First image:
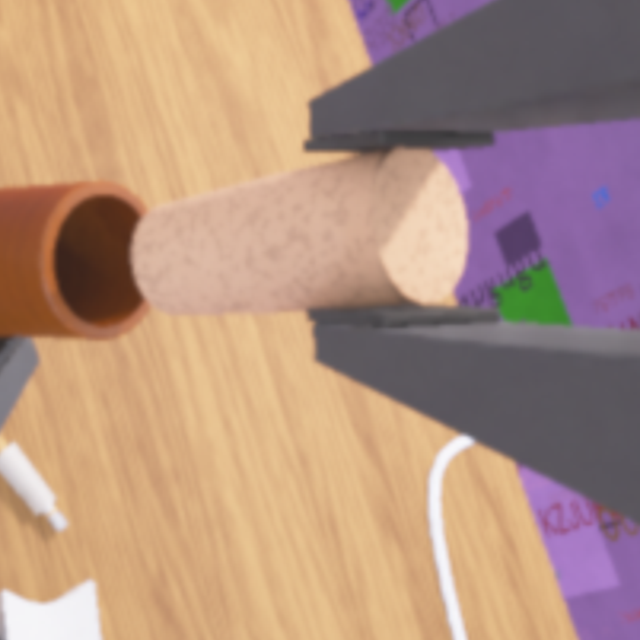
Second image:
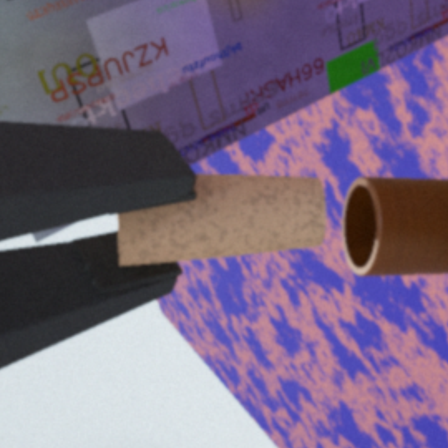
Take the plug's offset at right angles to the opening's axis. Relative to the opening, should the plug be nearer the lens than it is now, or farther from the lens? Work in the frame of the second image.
Nearer
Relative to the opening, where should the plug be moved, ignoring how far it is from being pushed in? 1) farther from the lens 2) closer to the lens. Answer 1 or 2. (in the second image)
2
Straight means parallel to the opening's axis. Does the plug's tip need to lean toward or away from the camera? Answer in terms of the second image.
It needs to lean away from the camera.
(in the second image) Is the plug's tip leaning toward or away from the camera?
It's leaning toward the camera.
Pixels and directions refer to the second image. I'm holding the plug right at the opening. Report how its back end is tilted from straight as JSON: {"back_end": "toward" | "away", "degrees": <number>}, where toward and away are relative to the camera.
{"back_end": "away", "degrees": 5}
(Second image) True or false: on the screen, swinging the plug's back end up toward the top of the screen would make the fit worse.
False
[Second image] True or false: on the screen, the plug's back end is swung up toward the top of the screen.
False
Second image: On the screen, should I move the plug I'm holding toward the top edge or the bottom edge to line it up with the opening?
bottom
